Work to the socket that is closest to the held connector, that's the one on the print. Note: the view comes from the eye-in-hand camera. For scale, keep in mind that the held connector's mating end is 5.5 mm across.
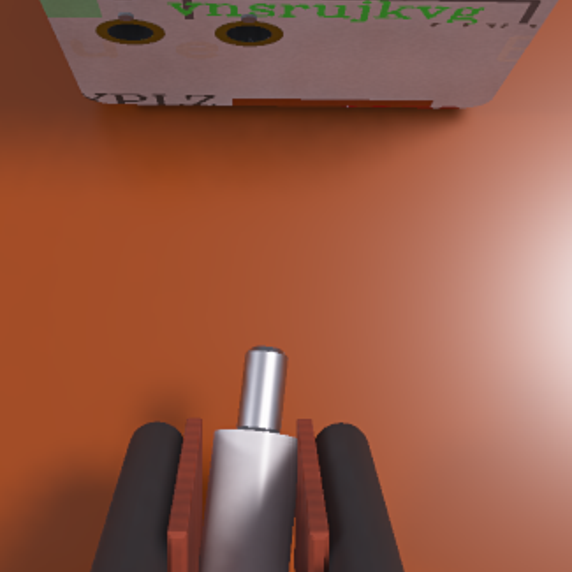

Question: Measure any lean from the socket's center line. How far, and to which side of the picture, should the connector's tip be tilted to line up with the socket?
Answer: 6° to the left
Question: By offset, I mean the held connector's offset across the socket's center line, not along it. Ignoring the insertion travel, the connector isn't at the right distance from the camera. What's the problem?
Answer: It's too far from the camera.
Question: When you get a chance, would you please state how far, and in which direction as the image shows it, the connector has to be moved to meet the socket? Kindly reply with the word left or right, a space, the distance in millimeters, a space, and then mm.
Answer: left 2.8 mm
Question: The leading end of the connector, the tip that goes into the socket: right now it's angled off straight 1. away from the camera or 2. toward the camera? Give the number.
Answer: 1
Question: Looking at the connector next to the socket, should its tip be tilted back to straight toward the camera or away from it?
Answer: Its tip should be tilted back toward the camera.
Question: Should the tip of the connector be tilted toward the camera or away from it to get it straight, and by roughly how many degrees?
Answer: Toward the camera, 6°
